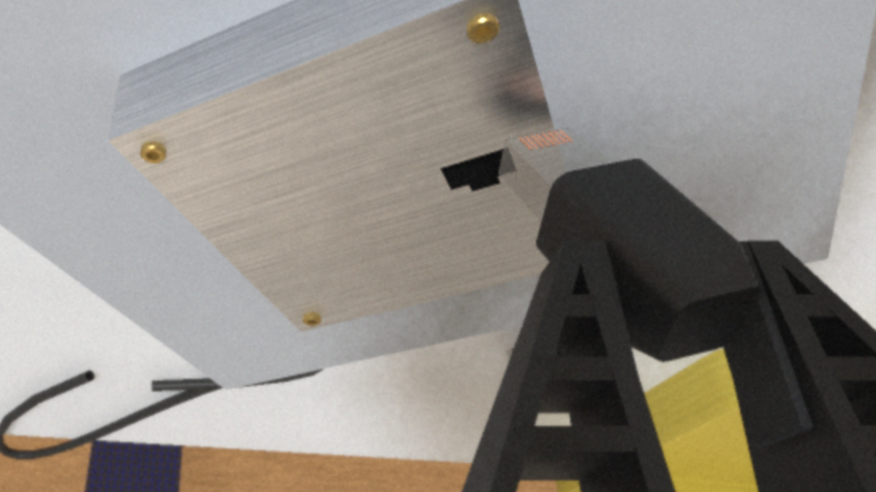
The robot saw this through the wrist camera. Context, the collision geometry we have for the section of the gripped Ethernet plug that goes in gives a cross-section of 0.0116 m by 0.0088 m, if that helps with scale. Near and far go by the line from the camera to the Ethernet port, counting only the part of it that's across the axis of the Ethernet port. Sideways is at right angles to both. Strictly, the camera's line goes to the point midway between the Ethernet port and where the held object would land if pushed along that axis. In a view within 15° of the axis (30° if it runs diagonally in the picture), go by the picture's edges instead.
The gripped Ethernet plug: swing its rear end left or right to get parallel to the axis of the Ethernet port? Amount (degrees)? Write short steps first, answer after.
Tip at [533, 149]
30 mm back along its center line: [653, 270]
If it were straight, that would be at [578, 311]
The difference has a component of 81.2 px right
At about 8.13 px/mm, that's 81.2 / 8.13 = 10.0 mm
Its rear end leans asin(10.0 / 30) = 19° that way, so its tip points left
Final answer: 19° left
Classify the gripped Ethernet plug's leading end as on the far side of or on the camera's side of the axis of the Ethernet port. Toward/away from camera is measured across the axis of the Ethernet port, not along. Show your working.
Tip at [533, 149], Ethernet port at [478, 169]
Gap along the axis ≈ 5.0 mm
Pushed straight in, it lands at [527, 127]
Its miss has a component of 28.2 px towards the camera
Scale that way ≈ 3.79 px/mm
Offset = 28.2 / 3.79 = 7.4 mm
Final answer: camera's side
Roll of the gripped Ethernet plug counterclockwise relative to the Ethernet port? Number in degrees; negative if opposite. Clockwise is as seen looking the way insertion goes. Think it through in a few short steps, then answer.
Across its tip, its midline runs from [501, 156] to [566, 143]
Matched to the Ethernet port, that would run from [501, 169] to [566, 130]
So it's rolled about 27° clockwise
Final answer: -27
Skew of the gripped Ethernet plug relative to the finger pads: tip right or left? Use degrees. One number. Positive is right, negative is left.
-15
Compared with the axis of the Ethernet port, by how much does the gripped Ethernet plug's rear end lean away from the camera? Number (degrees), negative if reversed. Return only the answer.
-7
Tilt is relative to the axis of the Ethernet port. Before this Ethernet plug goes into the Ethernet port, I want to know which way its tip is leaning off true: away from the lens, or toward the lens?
Away from the lens
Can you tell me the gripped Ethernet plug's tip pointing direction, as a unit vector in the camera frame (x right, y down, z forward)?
[-0.26, -0.63, 0.74]
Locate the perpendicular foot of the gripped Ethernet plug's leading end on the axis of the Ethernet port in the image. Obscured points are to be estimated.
[483, 191]
